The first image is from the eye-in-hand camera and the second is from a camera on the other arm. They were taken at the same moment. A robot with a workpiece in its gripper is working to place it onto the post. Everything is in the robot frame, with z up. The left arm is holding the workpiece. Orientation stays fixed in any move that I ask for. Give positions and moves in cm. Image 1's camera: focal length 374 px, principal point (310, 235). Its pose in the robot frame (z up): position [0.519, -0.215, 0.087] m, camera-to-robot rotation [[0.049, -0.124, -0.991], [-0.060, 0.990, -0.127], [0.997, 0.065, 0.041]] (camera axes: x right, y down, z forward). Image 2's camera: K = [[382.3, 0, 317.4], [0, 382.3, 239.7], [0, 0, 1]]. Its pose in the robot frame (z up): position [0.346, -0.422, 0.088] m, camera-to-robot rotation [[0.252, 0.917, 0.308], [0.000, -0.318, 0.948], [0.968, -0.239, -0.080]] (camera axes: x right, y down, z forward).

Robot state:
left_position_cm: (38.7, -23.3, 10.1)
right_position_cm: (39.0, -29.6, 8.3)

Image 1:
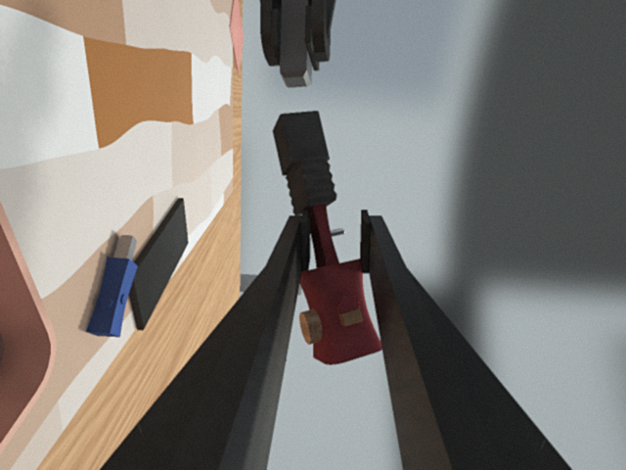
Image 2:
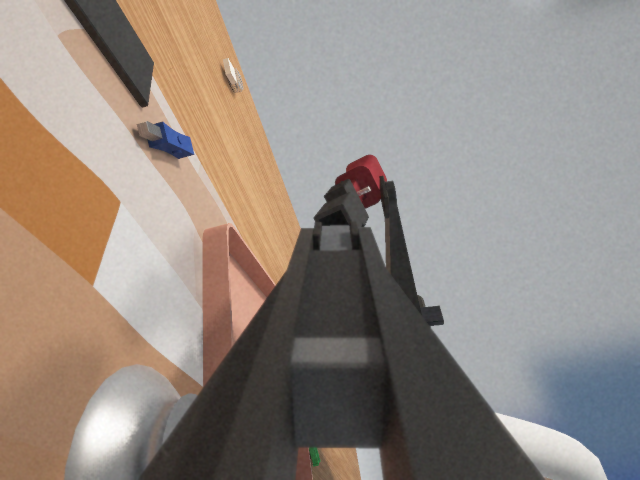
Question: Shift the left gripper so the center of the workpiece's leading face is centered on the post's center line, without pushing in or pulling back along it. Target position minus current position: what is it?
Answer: (0.0, 0.0, 0.0)
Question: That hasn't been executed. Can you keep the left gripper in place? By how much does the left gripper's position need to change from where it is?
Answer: (0.0, 0.0, 0.0)
